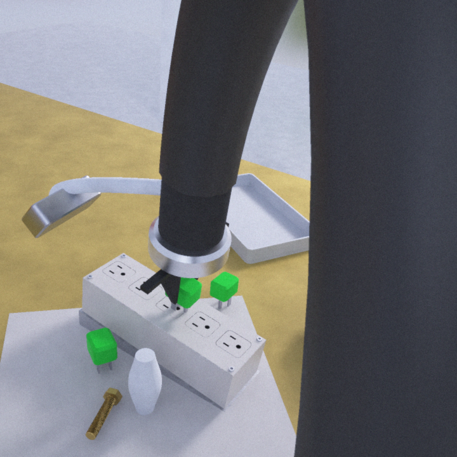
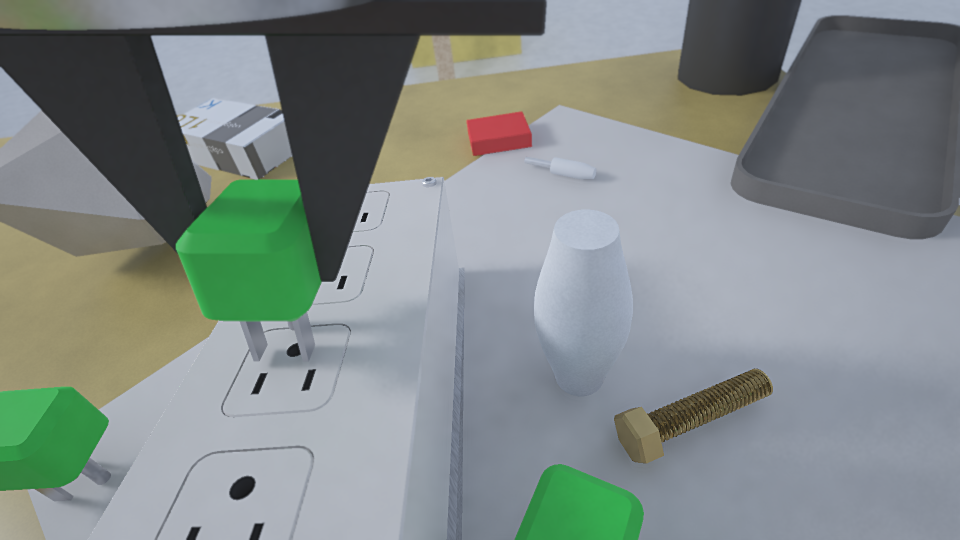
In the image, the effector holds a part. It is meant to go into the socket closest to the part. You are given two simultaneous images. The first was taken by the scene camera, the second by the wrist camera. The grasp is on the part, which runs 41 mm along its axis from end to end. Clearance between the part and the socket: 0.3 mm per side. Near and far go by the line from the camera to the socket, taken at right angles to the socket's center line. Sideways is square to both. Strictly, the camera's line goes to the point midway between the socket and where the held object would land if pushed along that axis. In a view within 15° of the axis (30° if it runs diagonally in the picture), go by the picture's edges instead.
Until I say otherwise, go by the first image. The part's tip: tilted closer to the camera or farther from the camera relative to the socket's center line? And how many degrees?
farther, 6°
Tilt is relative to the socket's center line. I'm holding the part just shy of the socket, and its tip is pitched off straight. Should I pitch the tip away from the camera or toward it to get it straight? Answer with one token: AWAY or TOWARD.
TOWARD
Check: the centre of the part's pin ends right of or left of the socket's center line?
right
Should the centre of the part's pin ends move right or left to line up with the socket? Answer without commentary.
left
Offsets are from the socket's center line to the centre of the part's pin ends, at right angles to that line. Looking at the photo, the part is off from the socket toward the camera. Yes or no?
Yes
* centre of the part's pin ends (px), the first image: [181, 308]
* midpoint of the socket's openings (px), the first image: [173, 305]
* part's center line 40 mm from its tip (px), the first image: [184, 282]
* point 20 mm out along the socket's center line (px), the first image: [175, 291]
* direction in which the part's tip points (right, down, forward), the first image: [-0.14, 0.75, 0.65]
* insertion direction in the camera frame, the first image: [-0.17, 0.81, 0.56]
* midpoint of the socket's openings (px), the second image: [290, 366]
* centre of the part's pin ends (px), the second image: [291, 340]
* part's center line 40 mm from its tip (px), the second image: [254, 209]
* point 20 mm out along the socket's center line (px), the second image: [262, 308]
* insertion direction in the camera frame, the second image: [0.11, 0.80, 0.60]
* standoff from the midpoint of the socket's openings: 0.8 mm
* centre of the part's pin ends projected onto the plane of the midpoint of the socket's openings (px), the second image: [292, 342]
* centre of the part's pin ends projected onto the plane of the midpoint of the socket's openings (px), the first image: [180, 308]
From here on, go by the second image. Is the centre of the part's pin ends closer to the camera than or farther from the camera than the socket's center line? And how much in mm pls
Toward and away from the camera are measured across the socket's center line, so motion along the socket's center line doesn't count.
farther, 8.4 mm
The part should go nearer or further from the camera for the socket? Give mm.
Nearer, 8.4 mm.
